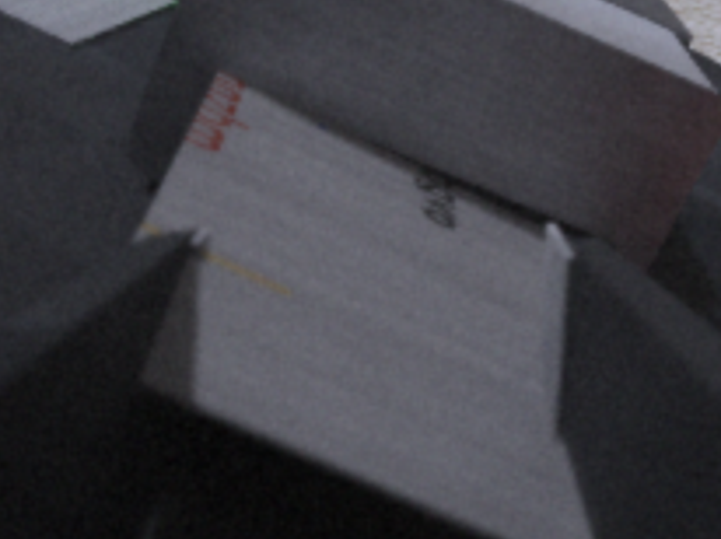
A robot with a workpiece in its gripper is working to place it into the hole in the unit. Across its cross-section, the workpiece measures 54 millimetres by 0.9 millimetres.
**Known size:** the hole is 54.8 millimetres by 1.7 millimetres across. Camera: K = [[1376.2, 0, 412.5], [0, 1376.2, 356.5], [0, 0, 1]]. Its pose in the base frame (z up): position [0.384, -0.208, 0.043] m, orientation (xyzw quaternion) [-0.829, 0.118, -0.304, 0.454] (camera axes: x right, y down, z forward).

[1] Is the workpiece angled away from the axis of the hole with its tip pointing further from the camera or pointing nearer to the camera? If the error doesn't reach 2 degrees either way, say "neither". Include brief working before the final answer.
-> If it were straight, the workpiece would be seen about 18° from end-on
It's seen about 18° from end-on
Its tail end leans 18 - 18 = 0°
So: neither
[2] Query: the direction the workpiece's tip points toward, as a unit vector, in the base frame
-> [0.51, 0.86, 0.00]
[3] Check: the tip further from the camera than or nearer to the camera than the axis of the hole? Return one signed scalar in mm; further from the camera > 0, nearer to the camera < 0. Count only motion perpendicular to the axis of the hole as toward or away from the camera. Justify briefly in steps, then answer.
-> Tip at x=401, y=161, hole at x=435, y=174
Gap along the axis ≈ 0.2 mm
Pushed straight in, it lands at x=401, y=161
Its miss has a component of 14.2 px nearer to the camera
Scale that way ≈ 7.04 px/mm
Offset = 14.2 / 7.04 = 2.0 mm
So: -2.0
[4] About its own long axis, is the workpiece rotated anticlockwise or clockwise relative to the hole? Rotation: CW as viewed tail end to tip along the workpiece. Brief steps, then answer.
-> Across its tip, its midline runs from x=229, y=76 to x=565, y=242
Matched to the hole, that would run from x=224, y=87 to x=570, y=231
So it's rolled about 4° clockwise
So: Clockwise
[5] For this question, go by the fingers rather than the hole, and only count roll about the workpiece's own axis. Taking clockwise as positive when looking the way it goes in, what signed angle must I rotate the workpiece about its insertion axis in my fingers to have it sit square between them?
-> -25°
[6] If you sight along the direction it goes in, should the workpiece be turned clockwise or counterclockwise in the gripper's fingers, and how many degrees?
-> Counterclockwise, 25 degrees
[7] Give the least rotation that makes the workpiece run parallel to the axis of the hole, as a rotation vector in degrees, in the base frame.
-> [0, 0, 0]
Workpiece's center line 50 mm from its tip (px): x=397, y=311
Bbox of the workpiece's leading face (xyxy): [227, 73, 566, 244]
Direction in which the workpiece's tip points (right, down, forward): [0.00, -0.44, 0.90]
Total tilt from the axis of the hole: 0 degrees
